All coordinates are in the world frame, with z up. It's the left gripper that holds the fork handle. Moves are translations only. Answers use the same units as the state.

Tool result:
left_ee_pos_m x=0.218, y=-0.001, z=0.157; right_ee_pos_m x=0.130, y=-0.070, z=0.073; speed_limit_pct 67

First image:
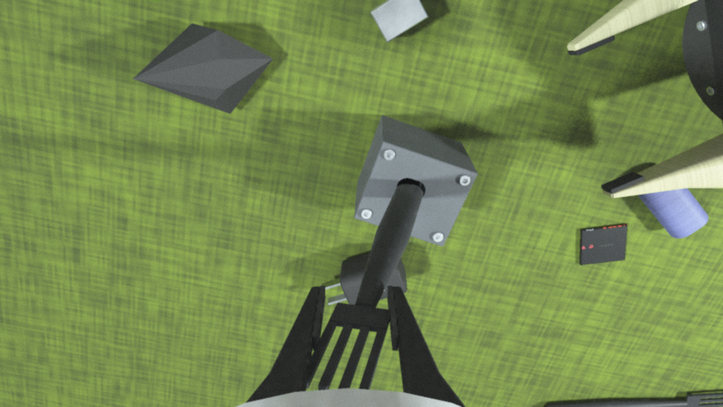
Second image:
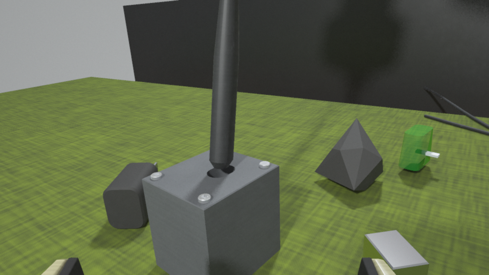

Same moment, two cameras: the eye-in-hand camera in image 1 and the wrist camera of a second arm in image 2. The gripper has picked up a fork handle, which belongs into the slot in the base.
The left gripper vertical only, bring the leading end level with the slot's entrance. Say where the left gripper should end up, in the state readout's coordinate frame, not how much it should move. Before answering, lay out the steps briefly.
Now at x=0.218, y=-0.001, z=0.157
Move by x=0.000, y=0.000, z=-0.002
x: 0.218 + 0.000 = 0.218
y: -0.001 + 0.000 = -0.001
z: 0.157 - 0.002 = 0.155
Final answer: x=0.218, y=-0.001, z=0.155
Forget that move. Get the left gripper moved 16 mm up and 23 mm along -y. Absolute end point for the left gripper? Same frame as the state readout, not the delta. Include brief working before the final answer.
Now at x=0.218, y=-0.001, z=0.157
Move by x=0.000, y=-0.023, z=0.016
x: 0.218 + 0.000 = 0.218
y: -0.001 - 0.023 = -0.024
z: 0.157 + 0.016 = 0.173
Final answer: x=0.218, y=-0.024, z=0.173
